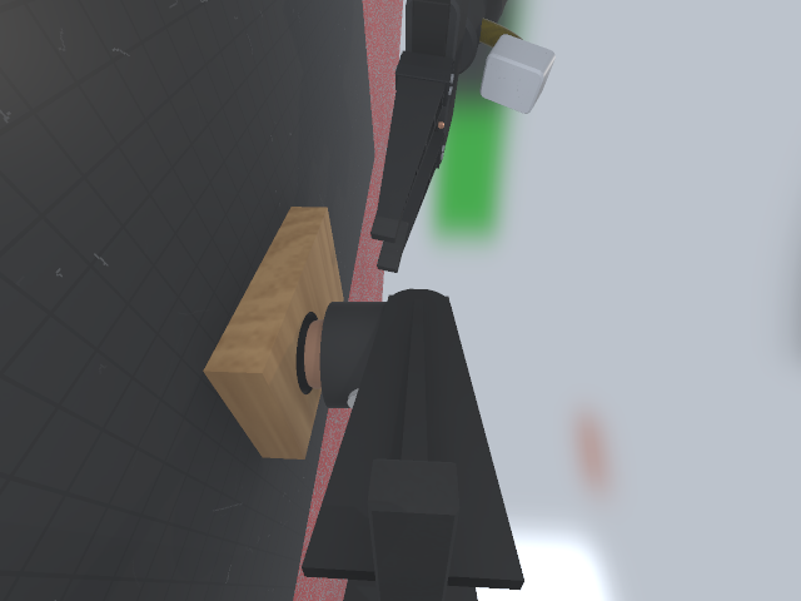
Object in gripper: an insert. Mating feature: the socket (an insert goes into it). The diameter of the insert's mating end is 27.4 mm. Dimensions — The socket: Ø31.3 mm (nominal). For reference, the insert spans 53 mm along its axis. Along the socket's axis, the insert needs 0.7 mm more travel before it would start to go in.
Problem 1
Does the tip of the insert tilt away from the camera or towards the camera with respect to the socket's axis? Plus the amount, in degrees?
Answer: 2° towards

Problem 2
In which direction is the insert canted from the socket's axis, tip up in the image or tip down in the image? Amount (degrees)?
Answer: 2° down

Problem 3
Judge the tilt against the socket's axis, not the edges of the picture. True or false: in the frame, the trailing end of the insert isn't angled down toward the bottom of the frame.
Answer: True

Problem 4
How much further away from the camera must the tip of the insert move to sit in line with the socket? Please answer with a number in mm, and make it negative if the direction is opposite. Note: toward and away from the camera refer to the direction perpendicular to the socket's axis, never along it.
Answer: -2.5
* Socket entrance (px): (310, 352)
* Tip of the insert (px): (313, 353)
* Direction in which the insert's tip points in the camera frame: [-1.00, 0.00, 0.02]
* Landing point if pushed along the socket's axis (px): (311, 353)
